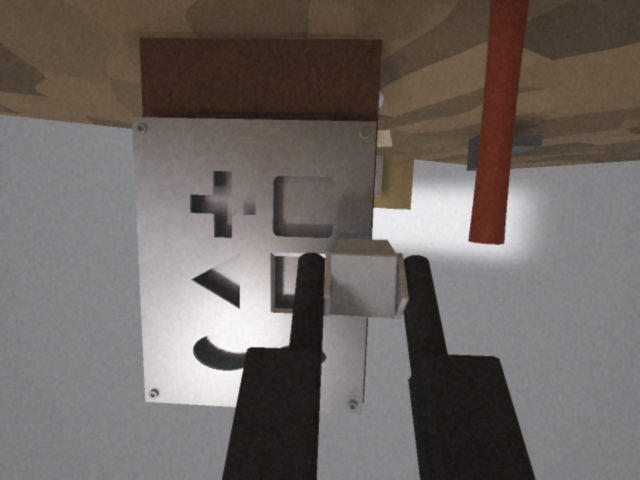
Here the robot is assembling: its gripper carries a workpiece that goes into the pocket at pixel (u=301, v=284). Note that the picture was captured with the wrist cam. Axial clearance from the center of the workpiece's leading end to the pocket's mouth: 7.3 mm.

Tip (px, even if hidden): (362, 262)
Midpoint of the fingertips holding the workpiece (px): (362, 263)
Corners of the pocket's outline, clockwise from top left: (274, 256), (329, 258), (327, 311), (273, 309)
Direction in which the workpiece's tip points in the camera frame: [0.13, -0.13, 0.98]
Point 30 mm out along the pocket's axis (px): (294, 302)
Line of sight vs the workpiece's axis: 11°
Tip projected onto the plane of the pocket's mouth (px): (361, 259)
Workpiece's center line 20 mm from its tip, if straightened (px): (366, 271)

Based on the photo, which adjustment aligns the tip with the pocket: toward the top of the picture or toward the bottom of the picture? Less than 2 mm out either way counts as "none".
Down

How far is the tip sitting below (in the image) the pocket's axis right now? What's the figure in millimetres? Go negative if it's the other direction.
-13.7

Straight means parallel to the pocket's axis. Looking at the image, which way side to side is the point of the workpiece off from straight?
Right
